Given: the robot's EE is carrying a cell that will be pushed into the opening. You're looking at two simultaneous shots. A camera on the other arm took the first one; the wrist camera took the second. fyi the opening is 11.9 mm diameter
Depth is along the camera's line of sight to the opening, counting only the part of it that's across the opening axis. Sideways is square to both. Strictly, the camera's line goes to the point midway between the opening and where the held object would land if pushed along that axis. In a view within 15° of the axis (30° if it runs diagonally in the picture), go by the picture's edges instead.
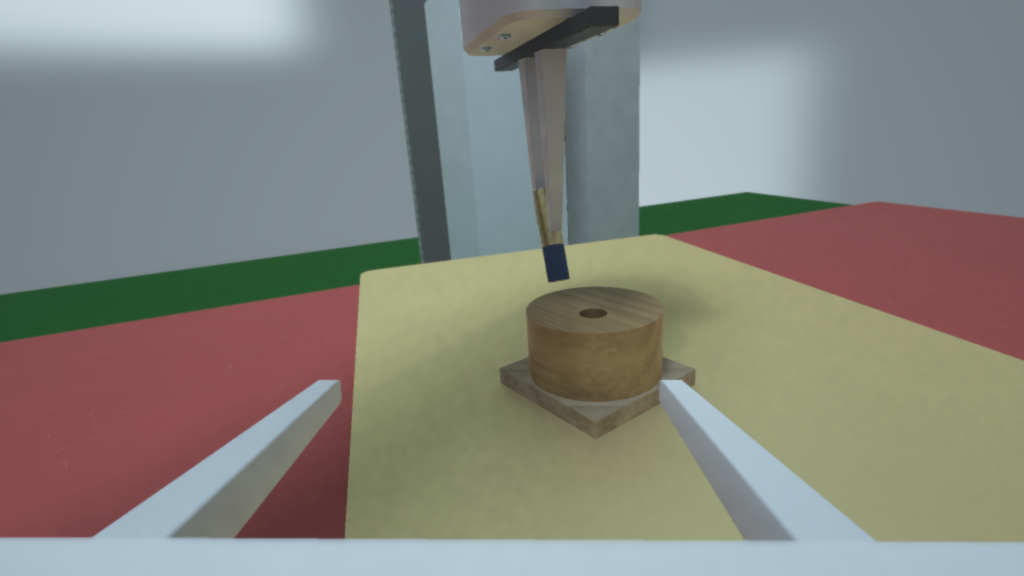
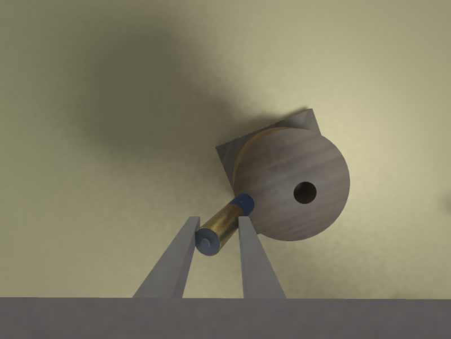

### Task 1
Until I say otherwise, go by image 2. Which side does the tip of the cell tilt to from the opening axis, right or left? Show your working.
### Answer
Tip at (244, 203)
30 mm back along its center line: (221, 226)
If it were straight, that would be at (248, 227)
The difference has a component of 23.4 px left
At about 2.56 px/mm, that's 23.4 / 2.56 = 9.1 mm
Its back end leans asin(9.1 / 30) = 18° that way, so its tip points right
Answer: Right
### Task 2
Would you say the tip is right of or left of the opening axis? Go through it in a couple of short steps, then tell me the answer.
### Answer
Tip at (244, 203), opening at (305, 192)
Gap along the axis ≈ 6.3 mm
Pushed straight in, it lands at (243, 199)
Its miss has a component of 56.4 px left
Scale that way ≈ 1.96 px/mm
Offset = 56.4 / 1.96 = 28.8 mm
Answer: Left
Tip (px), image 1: (559, 280)
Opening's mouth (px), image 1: (593, 313)
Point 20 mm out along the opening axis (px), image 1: (592, 267)
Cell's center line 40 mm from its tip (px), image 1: (544, 198)
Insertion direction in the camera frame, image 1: [0.07, 0.95, 0.30]
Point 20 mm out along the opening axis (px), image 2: (317, 205)
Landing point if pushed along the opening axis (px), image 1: (559, 293)
